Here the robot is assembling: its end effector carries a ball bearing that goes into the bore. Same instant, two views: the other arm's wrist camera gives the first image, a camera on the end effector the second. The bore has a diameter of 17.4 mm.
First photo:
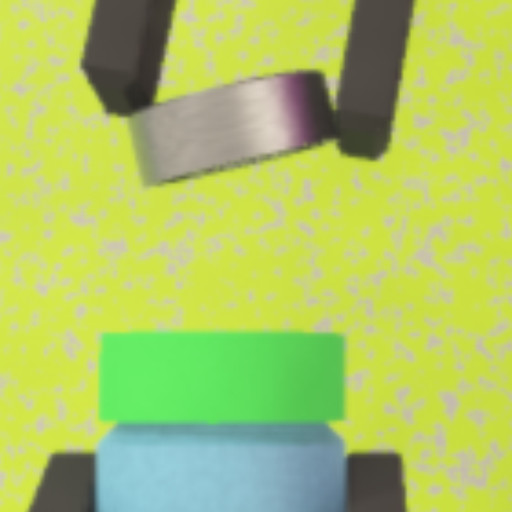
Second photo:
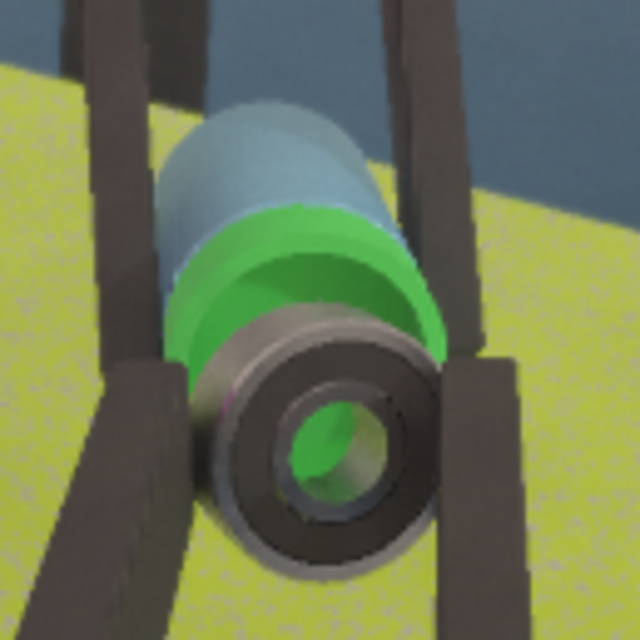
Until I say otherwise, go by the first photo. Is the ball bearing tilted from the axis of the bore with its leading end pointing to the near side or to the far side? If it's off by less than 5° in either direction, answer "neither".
far side
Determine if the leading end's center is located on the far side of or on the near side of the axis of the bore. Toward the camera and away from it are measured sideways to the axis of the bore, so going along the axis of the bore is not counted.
near side
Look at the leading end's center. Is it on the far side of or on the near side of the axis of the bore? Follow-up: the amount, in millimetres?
near side, 1 mm
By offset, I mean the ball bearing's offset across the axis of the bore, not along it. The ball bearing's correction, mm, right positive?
-1 mm
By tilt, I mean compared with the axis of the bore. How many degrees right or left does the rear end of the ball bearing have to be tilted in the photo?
14° right.
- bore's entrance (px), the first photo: (223, 335)
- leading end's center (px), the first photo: (241, 163)
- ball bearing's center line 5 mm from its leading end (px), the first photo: (227, 105)
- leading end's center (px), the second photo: (308, 429)
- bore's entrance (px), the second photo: (308, 367)
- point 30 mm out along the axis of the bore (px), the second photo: (361, 555)
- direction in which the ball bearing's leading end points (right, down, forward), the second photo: [-0.41, -0.08, 0.91]
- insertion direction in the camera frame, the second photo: [-0.19, -0.22, 0.96]
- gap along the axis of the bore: 14 mm
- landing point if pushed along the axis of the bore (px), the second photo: (287, 351)
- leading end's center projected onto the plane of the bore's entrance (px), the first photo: (240, 334)
